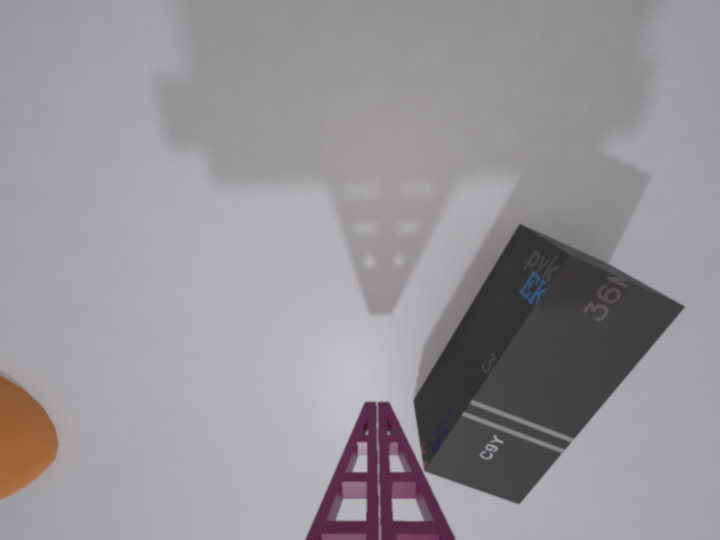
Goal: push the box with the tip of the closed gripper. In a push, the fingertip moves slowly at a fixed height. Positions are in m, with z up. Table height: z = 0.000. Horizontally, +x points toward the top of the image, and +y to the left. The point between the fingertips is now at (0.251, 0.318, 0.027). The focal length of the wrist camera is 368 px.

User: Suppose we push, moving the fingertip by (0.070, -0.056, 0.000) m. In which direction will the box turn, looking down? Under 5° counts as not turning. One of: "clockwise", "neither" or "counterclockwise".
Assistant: neither

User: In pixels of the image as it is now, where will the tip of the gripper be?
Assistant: (595, 196)

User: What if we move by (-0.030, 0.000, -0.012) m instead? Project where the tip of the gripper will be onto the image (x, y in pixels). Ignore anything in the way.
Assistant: (375, 447)

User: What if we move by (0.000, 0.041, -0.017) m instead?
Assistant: (268, 372)

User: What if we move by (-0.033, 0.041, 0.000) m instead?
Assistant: (263, 475)

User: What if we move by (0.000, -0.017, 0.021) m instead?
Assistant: (439, 460)

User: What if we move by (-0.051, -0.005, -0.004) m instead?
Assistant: (386, 502)
